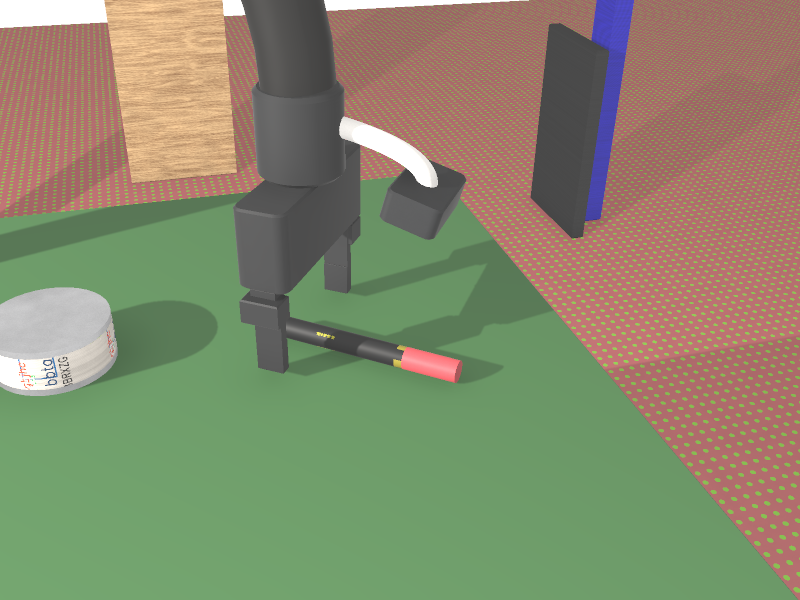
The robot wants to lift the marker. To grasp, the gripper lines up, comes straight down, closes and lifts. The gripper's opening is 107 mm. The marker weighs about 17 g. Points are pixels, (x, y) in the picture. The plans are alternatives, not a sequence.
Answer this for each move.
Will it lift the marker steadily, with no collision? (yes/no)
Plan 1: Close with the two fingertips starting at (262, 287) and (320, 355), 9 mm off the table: no
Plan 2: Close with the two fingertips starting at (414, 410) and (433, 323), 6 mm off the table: yes
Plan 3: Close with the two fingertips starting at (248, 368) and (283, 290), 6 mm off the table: no
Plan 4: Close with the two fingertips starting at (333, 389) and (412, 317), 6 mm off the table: yes
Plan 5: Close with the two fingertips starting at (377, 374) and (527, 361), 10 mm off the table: no
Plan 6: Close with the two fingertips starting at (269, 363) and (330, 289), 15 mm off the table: no
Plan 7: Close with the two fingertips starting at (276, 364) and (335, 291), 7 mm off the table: yes
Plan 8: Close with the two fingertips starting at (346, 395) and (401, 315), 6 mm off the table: yes
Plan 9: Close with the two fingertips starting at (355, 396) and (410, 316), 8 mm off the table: yes
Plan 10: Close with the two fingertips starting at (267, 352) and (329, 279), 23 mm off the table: no
